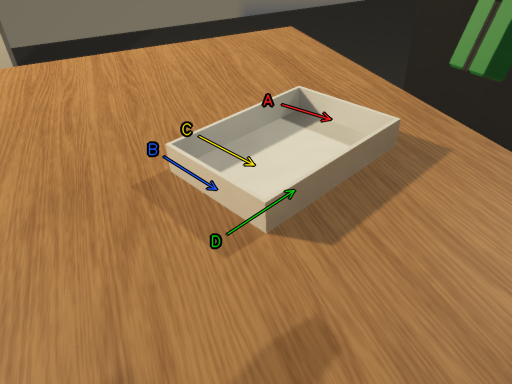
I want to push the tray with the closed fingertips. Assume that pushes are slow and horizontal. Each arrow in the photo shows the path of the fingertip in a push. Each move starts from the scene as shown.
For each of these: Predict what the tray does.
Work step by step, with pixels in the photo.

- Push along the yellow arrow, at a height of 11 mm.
Center of mass: (285, 150)
Path: (199, 136) to (253, 164)
Looking along the push, its line passes 42 mm right of the center of mass.
Pushing on the right turns it counterclockwise.
Answer: It slides, and turns counterclockwise by about 25° (seen from above).

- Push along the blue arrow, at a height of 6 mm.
Center of mass: (285, 150)
Path: (164, 156) to (216, 189)
Looking along the push, its line passes 88 mm right of the center of mass.
Pushing on the right turns it counterclockwise.
Answer: It slides, and turns counterclockwise by about 30° (seen from above).

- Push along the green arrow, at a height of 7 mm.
Center of mass: (285, 150)
Path: (227, 234) to (294, 190)
Looking along the push, its line passes 49 mm right of the center of mass.
Pushing on the right turns it counterclockwise.
Answer: It slides, and turns counterclockwise by about 20° (seen from above).
